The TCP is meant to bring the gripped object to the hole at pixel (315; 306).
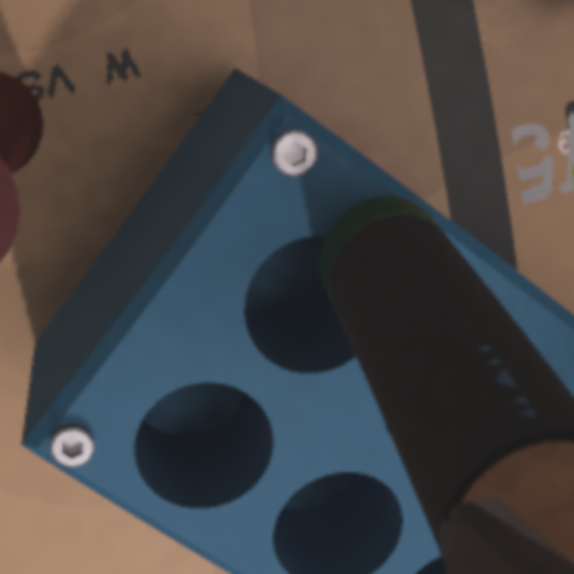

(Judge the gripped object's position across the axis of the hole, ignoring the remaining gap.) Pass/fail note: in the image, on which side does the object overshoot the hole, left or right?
Right

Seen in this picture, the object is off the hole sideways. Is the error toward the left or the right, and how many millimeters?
Toward the right, 8.8 mm

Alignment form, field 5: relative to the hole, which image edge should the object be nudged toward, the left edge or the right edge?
Left edge

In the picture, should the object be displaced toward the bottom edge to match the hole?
Yes

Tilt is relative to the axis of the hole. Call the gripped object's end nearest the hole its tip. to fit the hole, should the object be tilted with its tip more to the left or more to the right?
left

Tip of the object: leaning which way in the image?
Right

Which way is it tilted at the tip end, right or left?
right

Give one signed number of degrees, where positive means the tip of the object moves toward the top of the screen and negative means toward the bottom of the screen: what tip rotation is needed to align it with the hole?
-6.5

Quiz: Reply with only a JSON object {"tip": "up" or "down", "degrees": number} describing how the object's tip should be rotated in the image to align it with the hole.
{"tip": "down", "degrees": 6.5}
